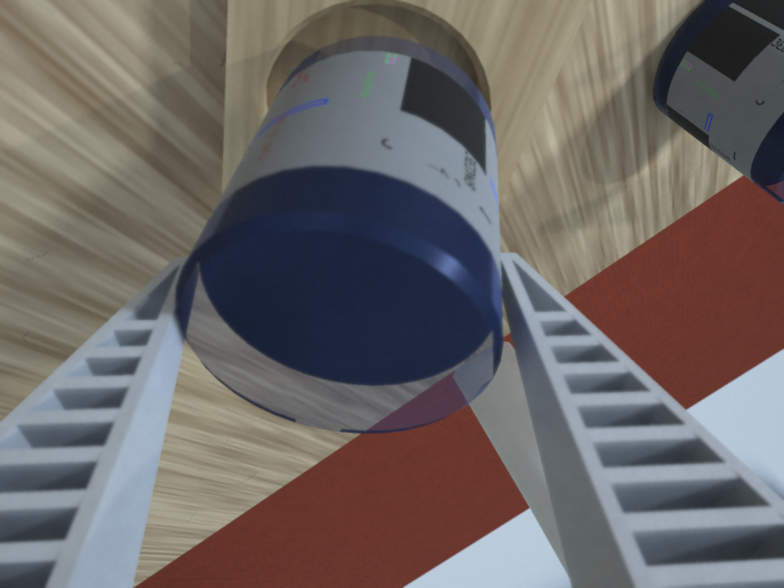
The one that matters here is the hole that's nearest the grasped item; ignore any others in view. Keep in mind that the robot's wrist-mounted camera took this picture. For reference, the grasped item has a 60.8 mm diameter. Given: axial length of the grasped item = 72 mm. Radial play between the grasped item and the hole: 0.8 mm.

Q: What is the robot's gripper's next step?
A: Tilt the grasped item's tail end 10° right, pivoting on its leading end. Move the grasped item 2 mm left and 1 mm closer to the camera. Then push it straight in.

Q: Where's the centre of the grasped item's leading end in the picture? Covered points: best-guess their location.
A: (382, 147)

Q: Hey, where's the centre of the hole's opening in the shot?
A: (374, 123)

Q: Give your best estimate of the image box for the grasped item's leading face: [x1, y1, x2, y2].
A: [280, 42, 488, 228]

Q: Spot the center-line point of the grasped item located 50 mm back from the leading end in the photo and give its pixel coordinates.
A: (354, 271)

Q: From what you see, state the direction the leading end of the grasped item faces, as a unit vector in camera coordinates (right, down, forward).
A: [0.11, -0.71, 0.70]

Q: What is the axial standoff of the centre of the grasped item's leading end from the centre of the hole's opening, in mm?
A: 11 mm

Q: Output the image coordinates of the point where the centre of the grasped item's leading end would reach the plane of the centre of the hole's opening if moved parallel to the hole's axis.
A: (380, 126)
